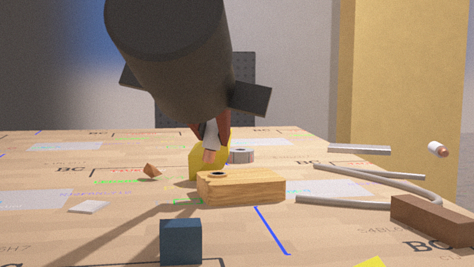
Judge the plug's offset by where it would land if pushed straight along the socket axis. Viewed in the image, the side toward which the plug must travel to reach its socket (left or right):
Right
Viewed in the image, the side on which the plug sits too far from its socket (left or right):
Left
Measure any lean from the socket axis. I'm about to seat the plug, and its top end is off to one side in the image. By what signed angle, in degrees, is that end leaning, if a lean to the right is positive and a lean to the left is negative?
12.4°
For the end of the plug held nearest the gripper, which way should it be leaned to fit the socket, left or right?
left
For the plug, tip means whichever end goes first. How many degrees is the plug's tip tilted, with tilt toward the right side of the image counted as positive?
-12.4°
